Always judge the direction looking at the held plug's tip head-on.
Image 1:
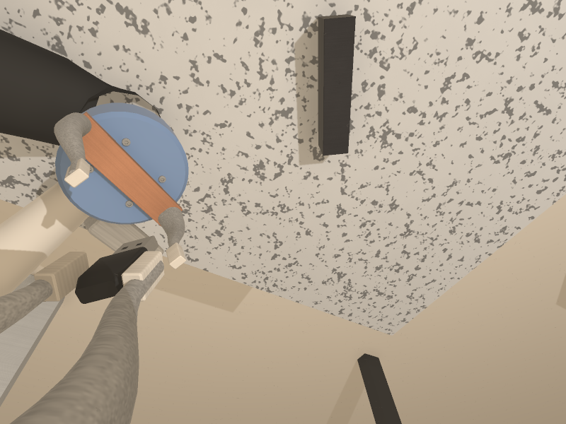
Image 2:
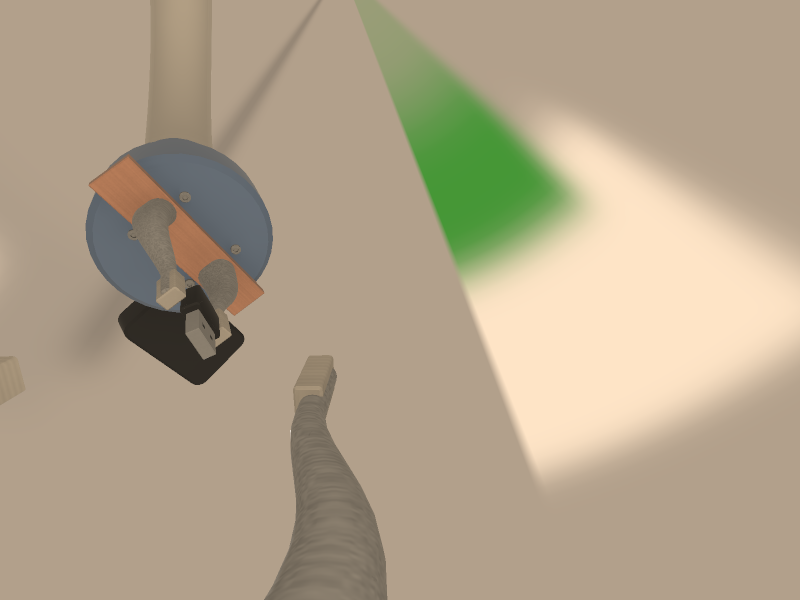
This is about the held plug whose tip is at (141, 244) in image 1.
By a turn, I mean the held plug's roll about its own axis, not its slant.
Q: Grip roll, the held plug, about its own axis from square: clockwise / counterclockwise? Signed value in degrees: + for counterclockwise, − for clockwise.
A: -15
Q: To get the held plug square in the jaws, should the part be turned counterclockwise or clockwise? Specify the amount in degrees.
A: counterclockwise, 15 degrees
